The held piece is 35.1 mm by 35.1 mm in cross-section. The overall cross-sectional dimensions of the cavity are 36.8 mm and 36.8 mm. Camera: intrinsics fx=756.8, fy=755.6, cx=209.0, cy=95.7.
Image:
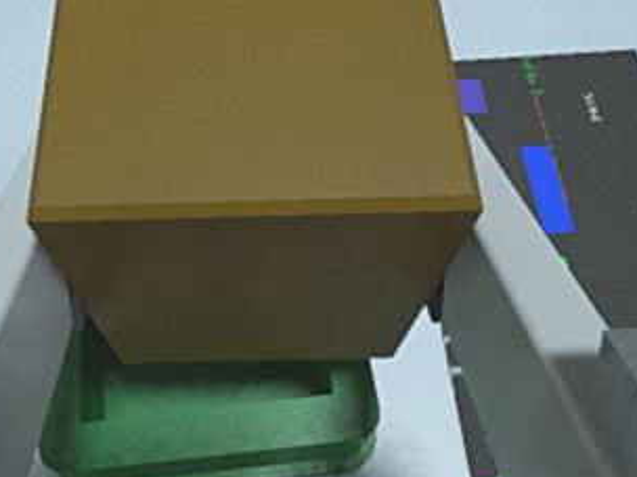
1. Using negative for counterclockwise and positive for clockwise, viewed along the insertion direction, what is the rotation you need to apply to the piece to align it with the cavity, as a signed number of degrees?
-5.3°
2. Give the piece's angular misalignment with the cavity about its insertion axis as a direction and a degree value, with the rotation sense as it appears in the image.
clockwise 5.3 deg
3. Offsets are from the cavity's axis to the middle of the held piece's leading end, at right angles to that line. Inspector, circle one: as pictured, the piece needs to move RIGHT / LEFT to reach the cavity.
Left
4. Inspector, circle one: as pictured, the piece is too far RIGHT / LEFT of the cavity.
Right
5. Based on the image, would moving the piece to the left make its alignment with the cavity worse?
No
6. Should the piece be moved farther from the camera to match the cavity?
No
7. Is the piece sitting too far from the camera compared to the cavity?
Yes
